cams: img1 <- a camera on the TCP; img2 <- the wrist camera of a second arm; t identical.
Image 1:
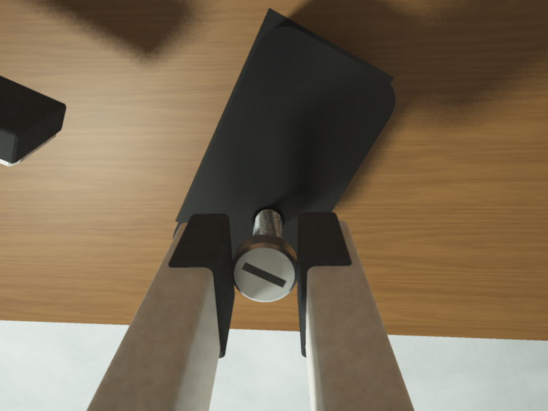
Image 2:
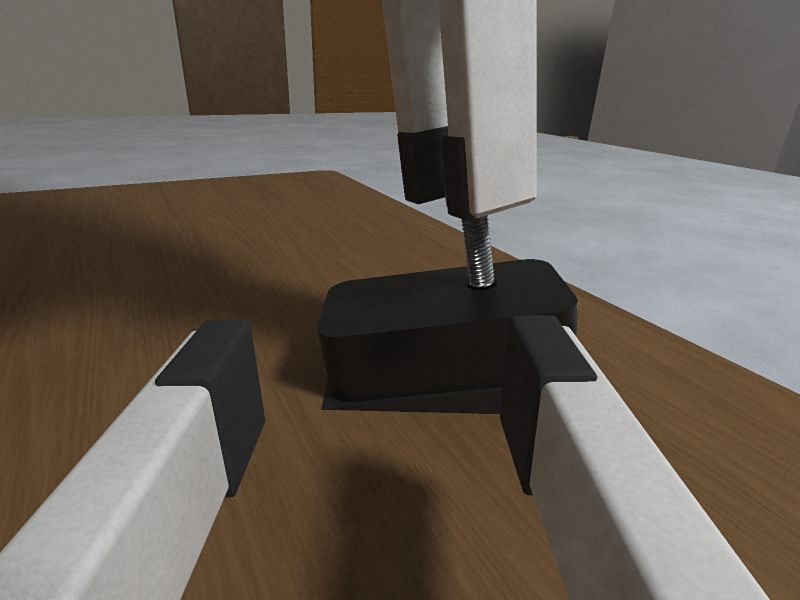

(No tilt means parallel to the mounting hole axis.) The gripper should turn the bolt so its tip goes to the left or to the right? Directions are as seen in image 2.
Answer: So the tip goes to the left.

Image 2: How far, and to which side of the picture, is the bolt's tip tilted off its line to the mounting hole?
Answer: 3° to the right

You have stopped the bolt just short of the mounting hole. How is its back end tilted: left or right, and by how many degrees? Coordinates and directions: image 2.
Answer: Left, 3°

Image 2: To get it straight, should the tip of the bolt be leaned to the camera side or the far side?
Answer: Lean it 2° to the camera side.

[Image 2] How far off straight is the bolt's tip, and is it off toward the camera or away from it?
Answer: 2°, away from the camera
